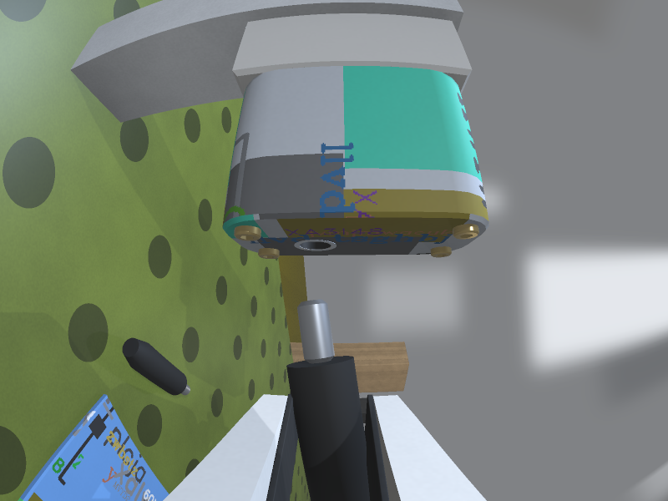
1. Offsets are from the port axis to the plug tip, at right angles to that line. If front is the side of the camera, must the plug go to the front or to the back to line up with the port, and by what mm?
To the back, 3.1 mm.

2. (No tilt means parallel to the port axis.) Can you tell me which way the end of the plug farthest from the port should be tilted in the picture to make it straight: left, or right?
Left

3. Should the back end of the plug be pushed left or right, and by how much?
Left, 8°
